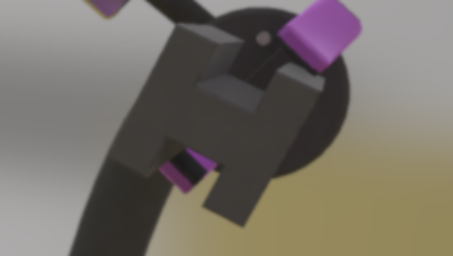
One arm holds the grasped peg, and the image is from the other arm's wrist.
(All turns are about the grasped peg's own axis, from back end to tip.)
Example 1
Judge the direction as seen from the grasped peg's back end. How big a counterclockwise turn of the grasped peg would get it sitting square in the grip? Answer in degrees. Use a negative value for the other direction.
18
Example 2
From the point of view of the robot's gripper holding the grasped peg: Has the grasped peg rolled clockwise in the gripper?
yes
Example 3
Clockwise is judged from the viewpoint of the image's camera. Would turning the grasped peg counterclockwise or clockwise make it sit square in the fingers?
clockwise
